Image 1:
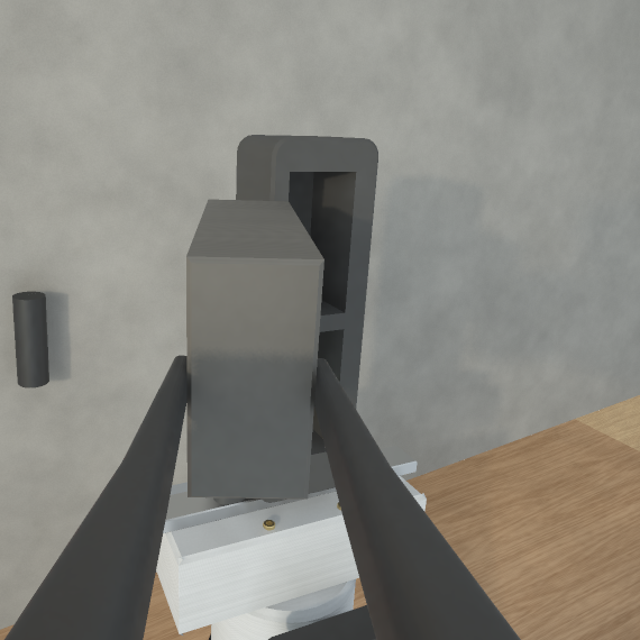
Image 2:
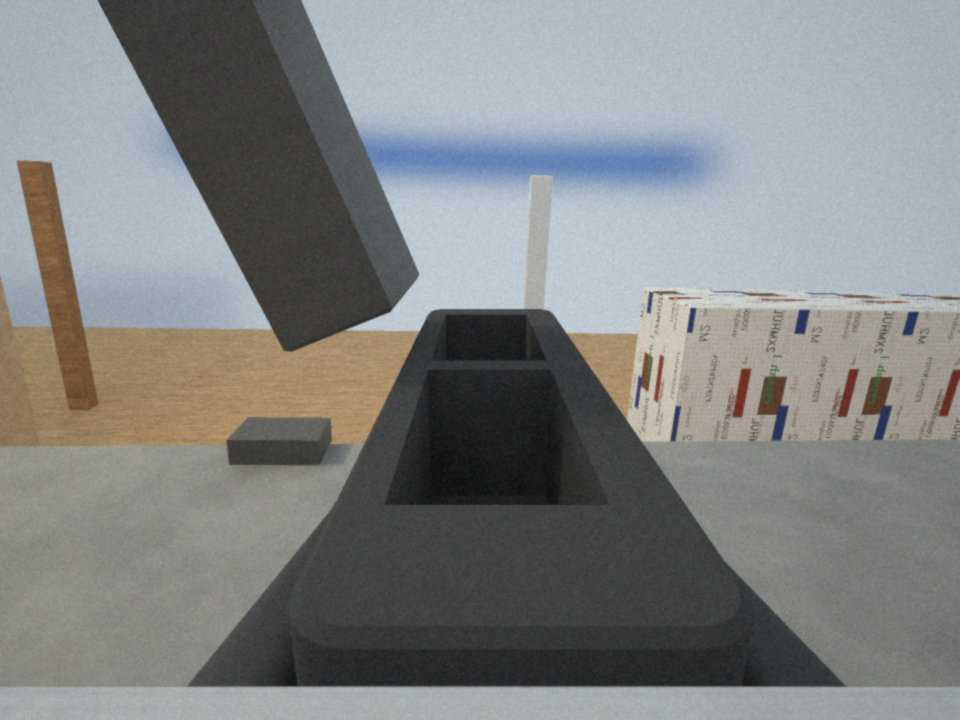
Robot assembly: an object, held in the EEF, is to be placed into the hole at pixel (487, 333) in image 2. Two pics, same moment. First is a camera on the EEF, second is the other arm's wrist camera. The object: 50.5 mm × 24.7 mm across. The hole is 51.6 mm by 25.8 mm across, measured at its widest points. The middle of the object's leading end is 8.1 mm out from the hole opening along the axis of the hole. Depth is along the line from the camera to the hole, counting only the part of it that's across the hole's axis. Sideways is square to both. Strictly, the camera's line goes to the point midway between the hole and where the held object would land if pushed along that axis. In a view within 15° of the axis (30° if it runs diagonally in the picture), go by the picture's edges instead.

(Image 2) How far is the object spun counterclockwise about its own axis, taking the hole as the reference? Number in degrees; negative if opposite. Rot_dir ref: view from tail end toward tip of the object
0

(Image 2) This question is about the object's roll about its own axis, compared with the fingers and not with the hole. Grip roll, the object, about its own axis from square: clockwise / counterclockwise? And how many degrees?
0°

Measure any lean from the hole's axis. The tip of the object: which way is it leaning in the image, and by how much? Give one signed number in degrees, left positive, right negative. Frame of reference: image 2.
-22°

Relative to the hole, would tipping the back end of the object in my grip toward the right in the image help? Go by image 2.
Yes

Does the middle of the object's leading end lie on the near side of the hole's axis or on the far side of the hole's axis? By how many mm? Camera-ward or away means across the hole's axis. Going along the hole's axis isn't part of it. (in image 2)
4 mm to the near side

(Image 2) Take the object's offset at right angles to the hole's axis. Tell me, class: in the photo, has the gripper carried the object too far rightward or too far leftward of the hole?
It has carried it too far leftward.

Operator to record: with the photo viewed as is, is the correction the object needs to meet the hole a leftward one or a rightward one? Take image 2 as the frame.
Rightward

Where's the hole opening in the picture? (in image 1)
x=319, y=246

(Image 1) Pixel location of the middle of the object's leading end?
x=246, y=278

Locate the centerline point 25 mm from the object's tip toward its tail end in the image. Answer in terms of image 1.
x=247, y=301

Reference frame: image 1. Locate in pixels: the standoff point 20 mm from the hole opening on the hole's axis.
x=349, y=258

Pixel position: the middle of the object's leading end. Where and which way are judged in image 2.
x=365, y=309

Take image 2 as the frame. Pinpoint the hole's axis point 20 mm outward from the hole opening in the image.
x=487, y=258

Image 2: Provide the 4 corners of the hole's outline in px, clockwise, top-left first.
x=445, y=314, x=526, y=314, x=546, y=360, x=430, y=360

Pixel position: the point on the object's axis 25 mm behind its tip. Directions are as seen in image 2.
x=320, y=213

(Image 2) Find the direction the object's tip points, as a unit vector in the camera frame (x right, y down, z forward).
[0.37, 0.89, 0.27]

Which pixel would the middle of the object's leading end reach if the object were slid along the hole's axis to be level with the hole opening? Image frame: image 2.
x=367, y=340

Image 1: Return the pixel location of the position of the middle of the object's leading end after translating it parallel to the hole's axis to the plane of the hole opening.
x=236, y=272
